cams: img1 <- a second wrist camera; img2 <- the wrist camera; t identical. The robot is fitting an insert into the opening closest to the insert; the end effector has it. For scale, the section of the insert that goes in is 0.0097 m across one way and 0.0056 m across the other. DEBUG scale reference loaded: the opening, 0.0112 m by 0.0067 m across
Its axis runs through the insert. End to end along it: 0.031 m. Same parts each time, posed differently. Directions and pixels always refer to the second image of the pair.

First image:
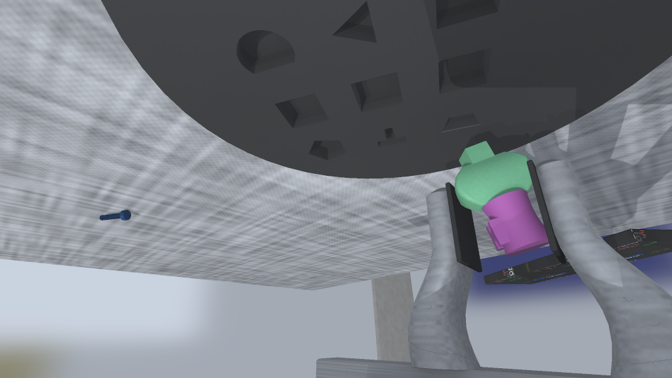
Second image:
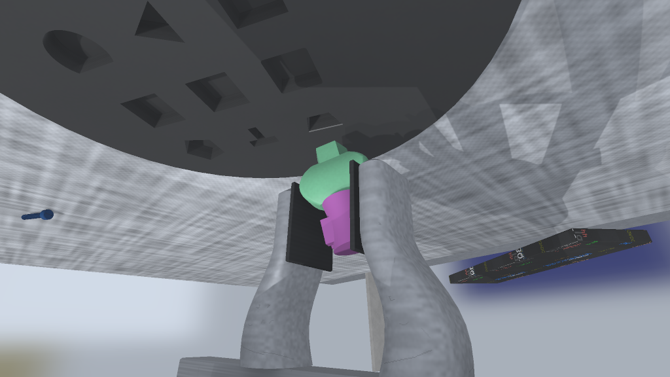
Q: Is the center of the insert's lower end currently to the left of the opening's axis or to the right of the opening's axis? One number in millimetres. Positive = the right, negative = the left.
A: 1.8
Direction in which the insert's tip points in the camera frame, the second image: [-0.23, -0.85, 0.47]

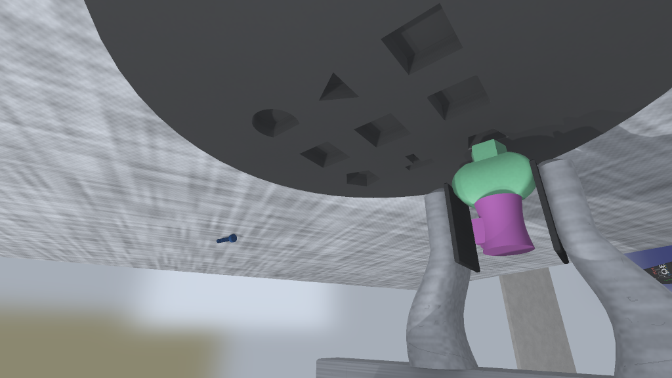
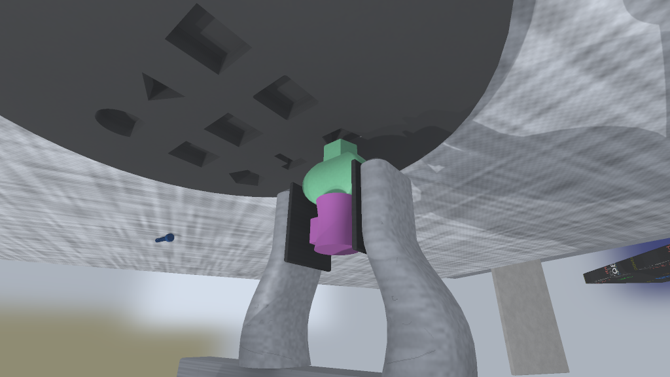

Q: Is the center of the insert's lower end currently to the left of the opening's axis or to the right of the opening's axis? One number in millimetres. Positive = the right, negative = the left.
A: -0.2
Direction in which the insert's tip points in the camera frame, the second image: [0.01, -0.91, 0.42]

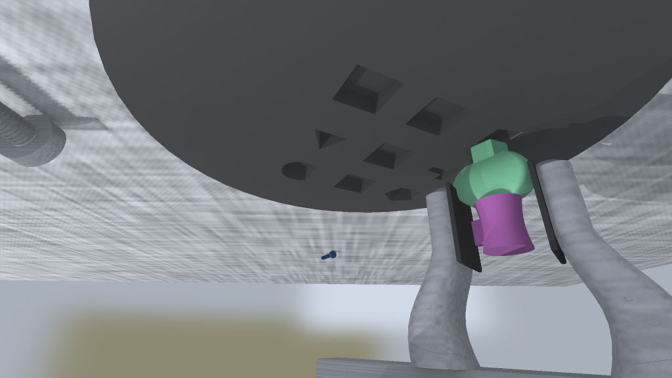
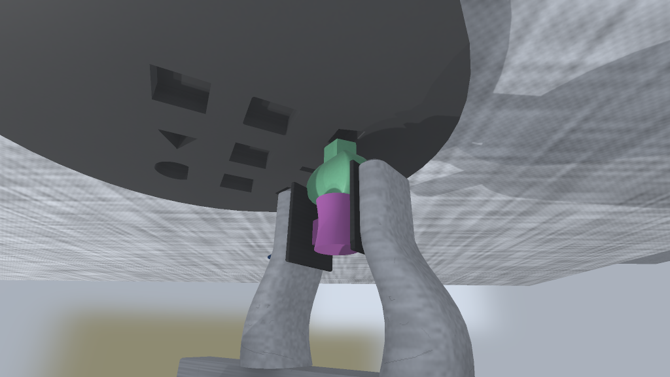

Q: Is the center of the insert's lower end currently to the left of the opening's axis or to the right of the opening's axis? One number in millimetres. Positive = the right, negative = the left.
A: -1.7
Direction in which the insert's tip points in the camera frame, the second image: [0.01, -0.91, 0.42]

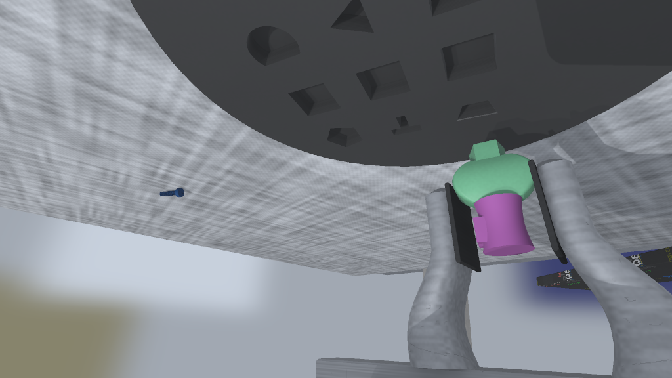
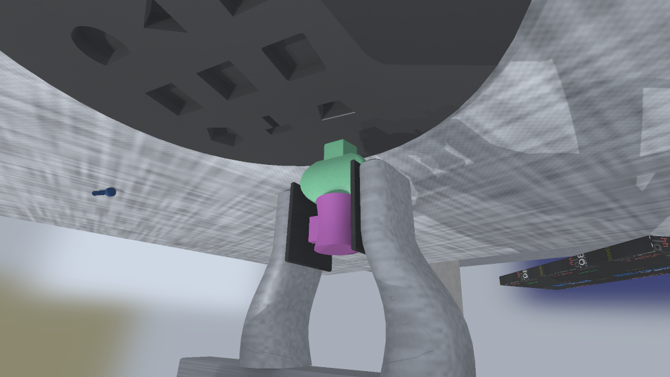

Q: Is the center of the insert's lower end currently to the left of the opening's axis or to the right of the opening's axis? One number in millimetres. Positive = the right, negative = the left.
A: 2.5
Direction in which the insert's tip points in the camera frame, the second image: [0.01, -0.91, 0.42]

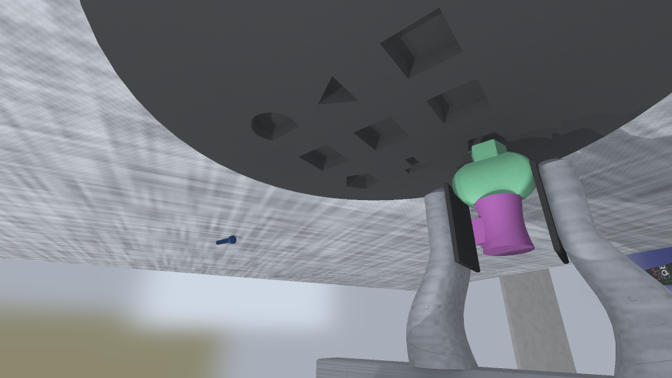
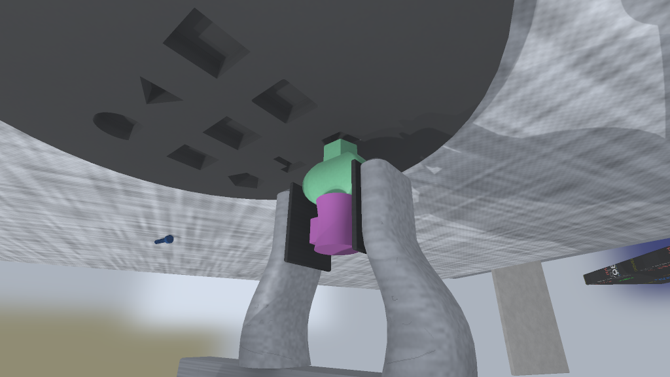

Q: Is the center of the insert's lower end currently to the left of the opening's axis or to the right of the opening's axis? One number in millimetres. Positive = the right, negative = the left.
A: 0.0
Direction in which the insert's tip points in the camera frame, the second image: [0.01, -0.91, 0.42]
